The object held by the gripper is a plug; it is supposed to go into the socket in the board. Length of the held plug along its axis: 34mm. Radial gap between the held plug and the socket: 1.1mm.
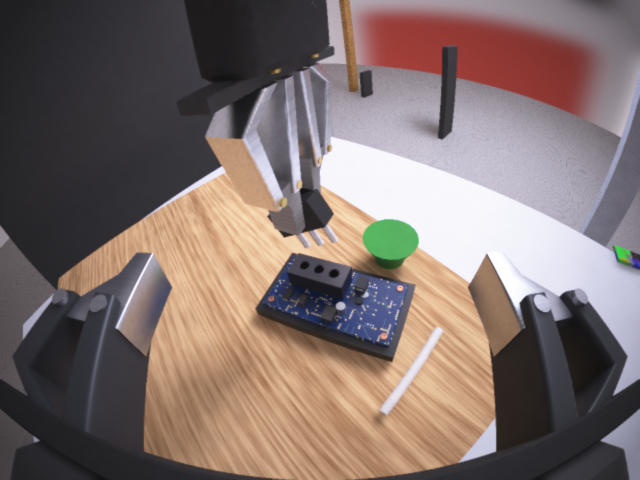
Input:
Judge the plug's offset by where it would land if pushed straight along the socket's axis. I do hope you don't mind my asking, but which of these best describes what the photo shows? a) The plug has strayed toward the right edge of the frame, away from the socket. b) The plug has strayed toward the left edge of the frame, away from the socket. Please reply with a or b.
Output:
a
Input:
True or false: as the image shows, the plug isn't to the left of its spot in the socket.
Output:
True
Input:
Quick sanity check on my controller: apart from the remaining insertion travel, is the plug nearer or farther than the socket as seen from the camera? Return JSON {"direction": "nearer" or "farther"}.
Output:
{"direction": "nearer"}
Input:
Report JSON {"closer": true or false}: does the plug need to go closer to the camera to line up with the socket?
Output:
{"closer": false}
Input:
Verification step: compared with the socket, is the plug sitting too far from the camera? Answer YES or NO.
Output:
NO
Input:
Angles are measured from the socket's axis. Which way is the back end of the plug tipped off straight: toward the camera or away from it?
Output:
The back end is tipped away from the camera.
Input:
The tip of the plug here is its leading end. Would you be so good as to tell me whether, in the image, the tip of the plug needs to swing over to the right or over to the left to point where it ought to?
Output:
It needs to swing 23° over to the left.
